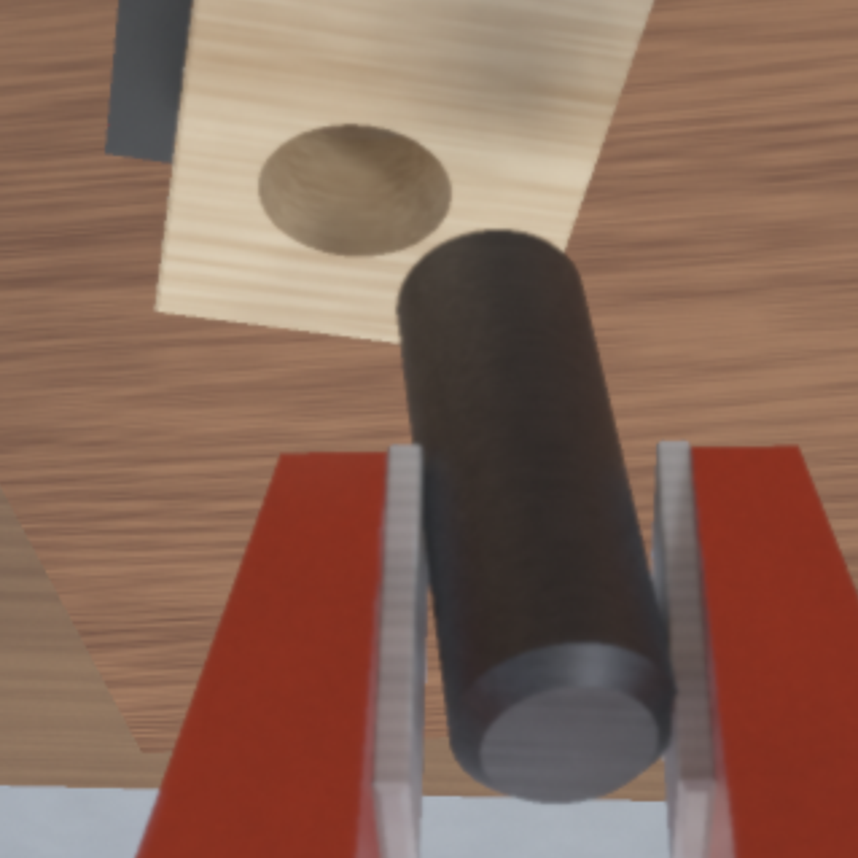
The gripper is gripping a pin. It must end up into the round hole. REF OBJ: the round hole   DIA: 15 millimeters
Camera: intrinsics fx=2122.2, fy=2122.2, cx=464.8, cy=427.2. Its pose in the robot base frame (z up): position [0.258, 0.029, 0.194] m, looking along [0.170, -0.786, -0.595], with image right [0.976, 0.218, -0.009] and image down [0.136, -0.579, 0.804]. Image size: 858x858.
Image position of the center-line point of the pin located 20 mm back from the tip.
(521, 478)

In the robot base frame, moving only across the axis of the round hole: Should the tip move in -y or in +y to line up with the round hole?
-y

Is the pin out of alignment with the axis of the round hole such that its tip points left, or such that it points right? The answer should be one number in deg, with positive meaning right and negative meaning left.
-6

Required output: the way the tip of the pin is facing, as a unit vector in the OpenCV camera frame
[-0.10, -0.66, 0.75]

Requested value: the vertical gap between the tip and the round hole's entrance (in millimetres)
13.0 mm

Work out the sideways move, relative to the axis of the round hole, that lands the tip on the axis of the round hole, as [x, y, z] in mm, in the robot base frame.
[-9.2, -5.9, 0.0]

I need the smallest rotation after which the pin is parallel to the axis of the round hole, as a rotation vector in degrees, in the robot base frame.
[13, -4, 0]

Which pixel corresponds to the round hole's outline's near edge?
(354, 124)

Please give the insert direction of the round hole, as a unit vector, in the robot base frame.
[0.00, 0.00, -1.00]

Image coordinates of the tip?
(487, 291)

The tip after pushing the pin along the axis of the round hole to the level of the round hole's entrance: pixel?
(488, 160)

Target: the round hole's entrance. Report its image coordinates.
(355, 193)

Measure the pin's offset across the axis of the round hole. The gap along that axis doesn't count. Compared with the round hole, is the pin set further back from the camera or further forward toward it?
Further forward

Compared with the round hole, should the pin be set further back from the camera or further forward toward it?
Further back

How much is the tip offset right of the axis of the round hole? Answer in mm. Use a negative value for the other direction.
+10.1

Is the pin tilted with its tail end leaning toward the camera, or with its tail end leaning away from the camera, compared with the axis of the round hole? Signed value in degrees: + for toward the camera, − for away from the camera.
+13

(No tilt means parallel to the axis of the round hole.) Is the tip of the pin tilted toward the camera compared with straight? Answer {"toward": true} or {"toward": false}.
{"toward": false}

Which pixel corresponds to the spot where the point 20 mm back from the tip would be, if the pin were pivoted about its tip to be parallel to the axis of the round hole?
(487, 521)

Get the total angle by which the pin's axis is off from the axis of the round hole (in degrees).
14 deg
